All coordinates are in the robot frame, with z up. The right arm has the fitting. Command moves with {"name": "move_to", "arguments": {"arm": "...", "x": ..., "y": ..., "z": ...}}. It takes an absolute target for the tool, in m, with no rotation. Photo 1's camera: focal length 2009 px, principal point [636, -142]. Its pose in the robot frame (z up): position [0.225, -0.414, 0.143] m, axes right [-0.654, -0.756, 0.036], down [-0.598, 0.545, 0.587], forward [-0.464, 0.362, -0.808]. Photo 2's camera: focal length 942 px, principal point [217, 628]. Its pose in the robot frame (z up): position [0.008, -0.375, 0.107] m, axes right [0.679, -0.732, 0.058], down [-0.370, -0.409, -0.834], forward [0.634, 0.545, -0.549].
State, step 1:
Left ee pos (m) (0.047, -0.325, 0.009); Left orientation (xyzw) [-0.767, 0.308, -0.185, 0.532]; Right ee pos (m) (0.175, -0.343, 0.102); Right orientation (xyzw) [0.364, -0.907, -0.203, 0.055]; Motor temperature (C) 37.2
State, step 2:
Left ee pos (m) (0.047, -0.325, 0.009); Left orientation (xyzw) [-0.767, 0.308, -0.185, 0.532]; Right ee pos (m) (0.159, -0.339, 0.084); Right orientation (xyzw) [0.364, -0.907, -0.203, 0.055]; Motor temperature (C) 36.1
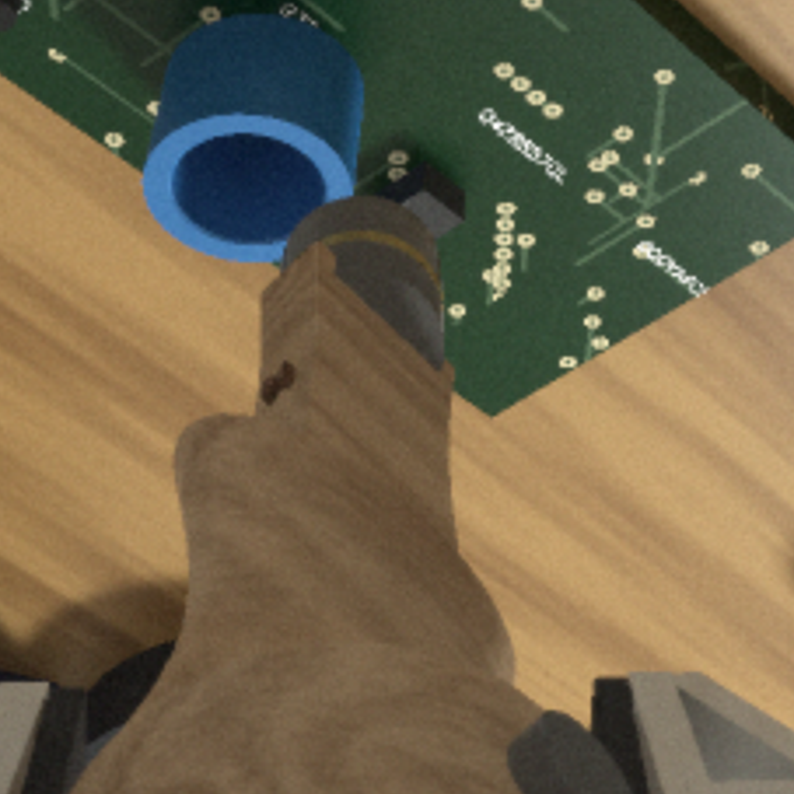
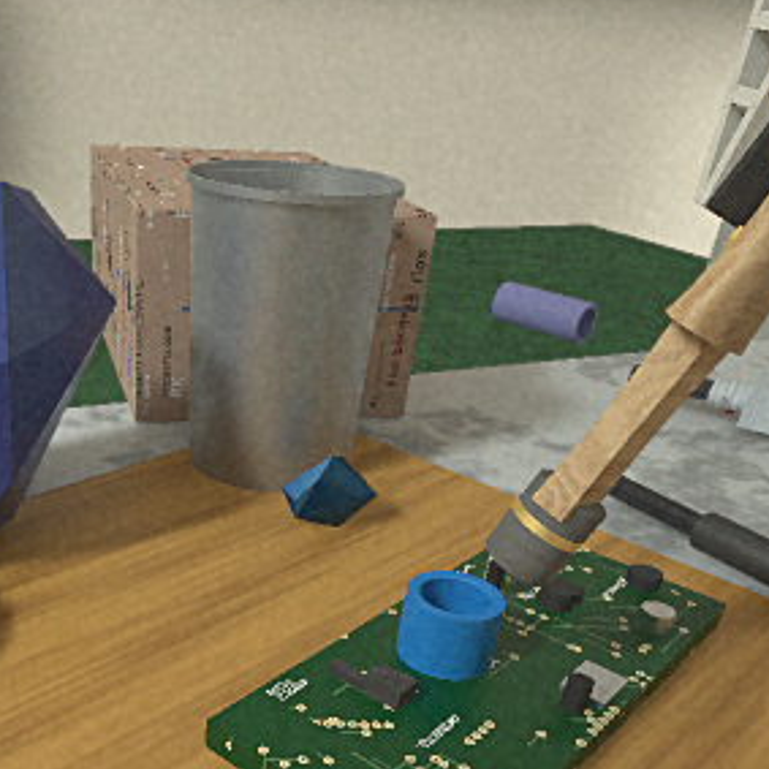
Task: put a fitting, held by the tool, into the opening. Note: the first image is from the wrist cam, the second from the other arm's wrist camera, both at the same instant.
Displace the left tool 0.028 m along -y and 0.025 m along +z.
{"name": "move_to", "arguments": {"arm": "left", "x": 0.047, "y": -0.353, "z": 0.034}}
